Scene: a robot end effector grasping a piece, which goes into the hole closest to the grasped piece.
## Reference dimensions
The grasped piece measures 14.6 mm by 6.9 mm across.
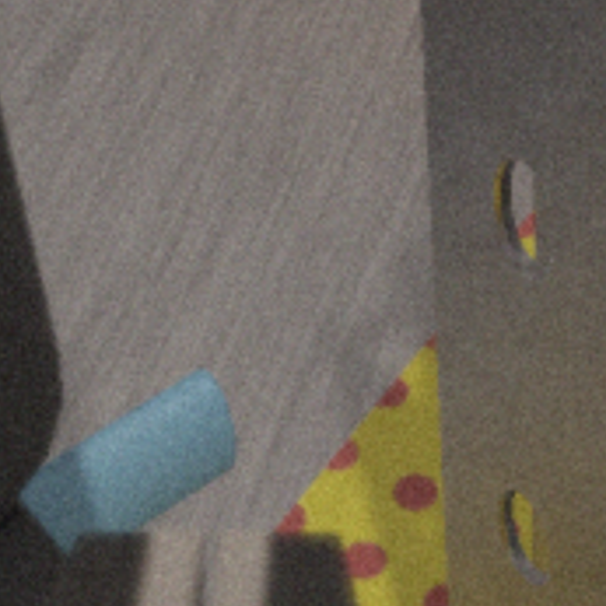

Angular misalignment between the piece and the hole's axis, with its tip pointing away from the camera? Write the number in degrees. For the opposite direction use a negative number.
0
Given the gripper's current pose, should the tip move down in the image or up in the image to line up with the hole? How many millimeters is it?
0.4 mm up
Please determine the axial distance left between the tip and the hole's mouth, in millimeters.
41.3
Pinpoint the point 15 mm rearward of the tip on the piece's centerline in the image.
(92, 497)
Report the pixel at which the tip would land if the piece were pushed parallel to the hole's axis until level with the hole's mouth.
(526, 223)
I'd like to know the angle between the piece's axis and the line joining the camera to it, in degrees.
72
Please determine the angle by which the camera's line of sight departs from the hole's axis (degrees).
62
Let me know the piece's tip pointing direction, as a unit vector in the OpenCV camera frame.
[0.78, -0.45, 0.44]
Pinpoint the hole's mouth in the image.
(523, 220)
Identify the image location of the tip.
(218, 417)
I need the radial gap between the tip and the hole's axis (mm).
0.5
